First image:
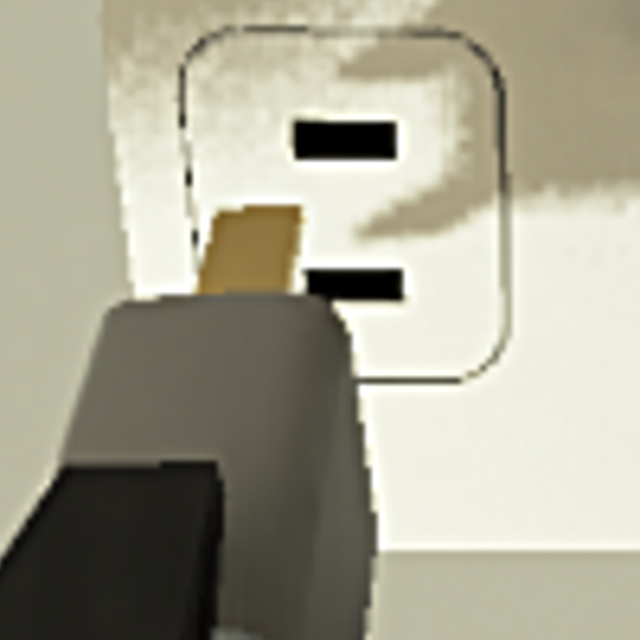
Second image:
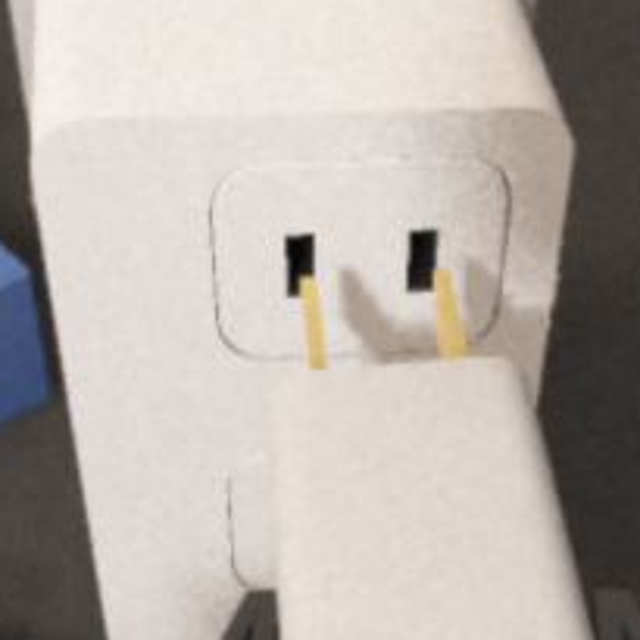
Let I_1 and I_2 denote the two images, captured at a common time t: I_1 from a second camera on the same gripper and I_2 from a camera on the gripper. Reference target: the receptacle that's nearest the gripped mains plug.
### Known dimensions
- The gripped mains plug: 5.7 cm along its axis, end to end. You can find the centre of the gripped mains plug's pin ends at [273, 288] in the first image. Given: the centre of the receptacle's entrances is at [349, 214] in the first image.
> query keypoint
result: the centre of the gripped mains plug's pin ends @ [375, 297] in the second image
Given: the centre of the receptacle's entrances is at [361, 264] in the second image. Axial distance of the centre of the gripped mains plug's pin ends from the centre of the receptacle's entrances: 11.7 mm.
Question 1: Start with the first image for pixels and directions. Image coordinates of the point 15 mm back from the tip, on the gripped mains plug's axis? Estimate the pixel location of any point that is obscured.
[250, 399]
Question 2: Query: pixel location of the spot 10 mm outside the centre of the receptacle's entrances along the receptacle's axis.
[338, 275]
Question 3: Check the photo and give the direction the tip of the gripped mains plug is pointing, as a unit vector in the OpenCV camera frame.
[-0.02, -0.60, 0.80]
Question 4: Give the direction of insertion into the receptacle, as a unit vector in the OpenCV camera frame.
[-0.02, -0.58, 0.82]
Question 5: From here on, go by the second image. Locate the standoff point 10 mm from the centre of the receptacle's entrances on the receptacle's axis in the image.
[373, 324]
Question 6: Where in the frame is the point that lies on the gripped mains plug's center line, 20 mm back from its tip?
[397, 435]
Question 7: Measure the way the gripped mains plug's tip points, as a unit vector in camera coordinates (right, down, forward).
[-0.12, -0.77, 0.63]
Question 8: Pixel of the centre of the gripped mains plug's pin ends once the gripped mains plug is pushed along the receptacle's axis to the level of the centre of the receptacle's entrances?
[360, 226]
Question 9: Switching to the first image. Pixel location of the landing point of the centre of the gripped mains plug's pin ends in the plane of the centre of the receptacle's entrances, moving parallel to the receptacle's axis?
[290, 216]
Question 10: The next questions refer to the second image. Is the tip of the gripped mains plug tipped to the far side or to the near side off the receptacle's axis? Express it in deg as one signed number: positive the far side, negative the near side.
0
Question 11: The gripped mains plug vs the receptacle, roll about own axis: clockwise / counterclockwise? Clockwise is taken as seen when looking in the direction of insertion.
counterclockwise
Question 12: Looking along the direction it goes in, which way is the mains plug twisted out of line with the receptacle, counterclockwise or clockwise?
It's twisted 3° counterclockwise out of line.
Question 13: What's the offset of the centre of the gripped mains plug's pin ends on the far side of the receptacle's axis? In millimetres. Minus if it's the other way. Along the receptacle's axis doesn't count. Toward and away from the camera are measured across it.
-4.5
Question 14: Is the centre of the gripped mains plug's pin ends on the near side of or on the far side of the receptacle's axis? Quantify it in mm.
4.5 mm to the near side
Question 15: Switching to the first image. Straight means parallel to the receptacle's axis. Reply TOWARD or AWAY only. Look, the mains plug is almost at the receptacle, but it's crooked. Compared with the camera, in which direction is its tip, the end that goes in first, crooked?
TOWARD
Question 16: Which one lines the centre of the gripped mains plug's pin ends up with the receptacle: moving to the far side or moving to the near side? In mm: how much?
1.3 mm to the near side
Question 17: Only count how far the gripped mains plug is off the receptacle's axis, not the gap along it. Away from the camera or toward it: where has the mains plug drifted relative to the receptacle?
Away from it
